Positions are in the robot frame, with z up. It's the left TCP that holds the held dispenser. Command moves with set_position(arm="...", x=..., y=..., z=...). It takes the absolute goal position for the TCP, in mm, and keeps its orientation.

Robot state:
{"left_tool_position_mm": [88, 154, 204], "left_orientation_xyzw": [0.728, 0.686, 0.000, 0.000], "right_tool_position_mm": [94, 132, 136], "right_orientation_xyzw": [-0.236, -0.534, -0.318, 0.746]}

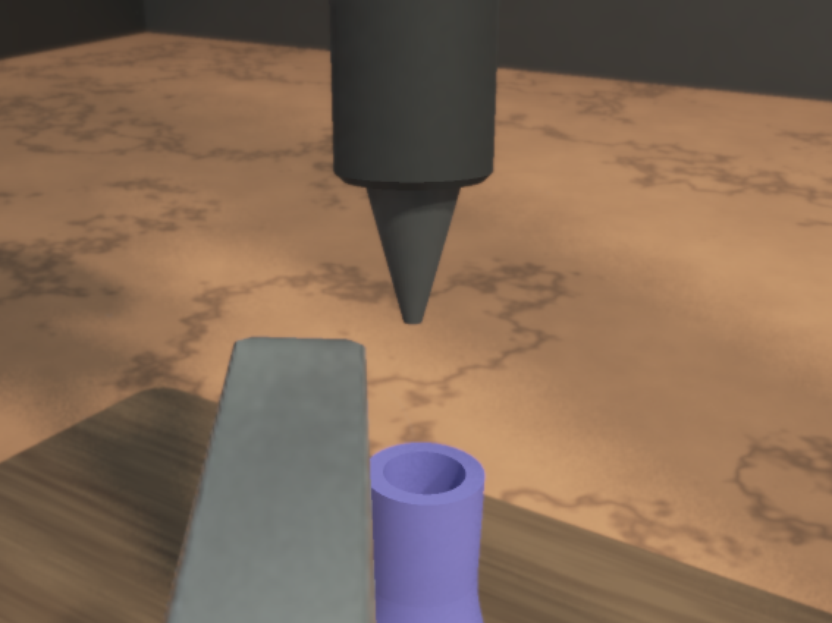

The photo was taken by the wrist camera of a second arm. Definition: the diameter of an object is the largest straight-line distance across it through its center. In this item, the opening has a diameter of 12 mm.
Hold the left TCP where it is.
set_position(arm="left", x=88, y=154, z=204)
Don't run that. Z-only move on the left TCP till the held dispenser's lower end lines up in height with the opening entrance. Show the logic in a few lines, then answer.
Now at [88, 154, 204]
Move by [0, 0, -28]
x: 88 + 0 = 88
y: 154 + 0 = 154
z: 204 - 28 = 176
Answer: set_position(arm="left", x=88, y=154, z=176)
